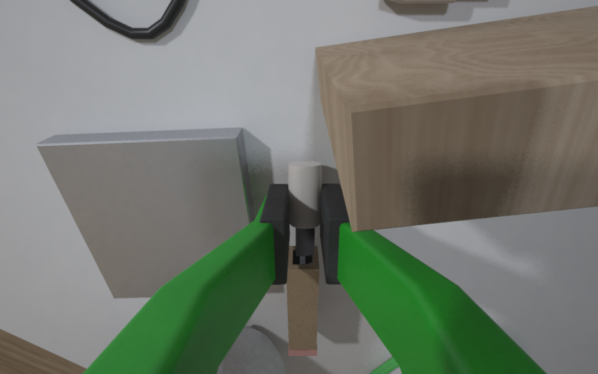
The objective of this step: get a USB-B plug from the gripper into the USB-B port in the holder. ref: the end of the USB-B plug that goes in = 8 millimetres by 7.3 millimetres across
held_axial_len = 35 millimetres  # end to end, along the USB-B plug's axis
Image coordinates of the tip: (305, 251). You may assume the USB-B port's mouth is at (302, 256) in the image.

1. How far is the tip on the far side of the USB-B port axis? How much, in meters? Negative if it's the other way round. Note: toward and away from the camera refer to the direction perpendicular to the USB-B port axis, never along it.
-0.0007

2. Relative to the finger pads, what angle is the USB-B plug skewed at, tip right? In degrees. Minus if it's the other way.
0.1

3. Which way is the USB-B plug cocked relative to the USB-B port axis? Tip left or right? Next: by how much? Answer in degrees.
0.2° right

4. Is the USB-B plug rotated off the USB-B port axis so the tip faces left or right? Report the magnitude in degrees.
0.2° right

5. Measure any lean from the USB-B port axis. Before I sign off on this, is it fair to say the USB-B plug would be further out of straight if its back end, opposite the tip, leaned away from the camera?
Yes

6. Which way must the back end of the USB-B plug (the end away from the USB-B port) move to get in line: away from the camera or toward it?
Toward it

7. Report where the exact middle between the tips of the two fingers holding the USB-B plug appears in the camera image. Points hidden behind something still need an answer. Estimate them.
(304, 210)

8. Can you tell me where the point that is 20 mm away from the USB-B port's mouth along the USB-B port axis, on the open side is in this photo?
(302, 216)

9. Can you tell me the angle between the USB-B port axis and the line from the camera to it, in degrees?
47.2

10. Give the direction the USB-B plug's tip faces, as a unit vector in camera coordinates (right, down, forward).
[0.01, 0.96, 0.27]

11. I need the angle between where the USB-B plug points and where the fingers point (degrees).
94.6

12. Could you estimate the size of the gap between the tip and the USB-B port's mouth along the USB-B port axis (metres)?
0.0036

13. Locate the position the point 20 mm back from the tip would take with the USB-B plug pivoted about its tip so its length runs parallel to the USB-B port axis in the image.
(305, 209)

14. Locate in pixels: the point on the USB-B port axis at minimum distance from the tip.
(302, 250)

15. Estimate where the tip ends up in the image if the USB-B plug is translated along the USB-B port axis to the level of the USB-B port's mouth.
(305, 258)
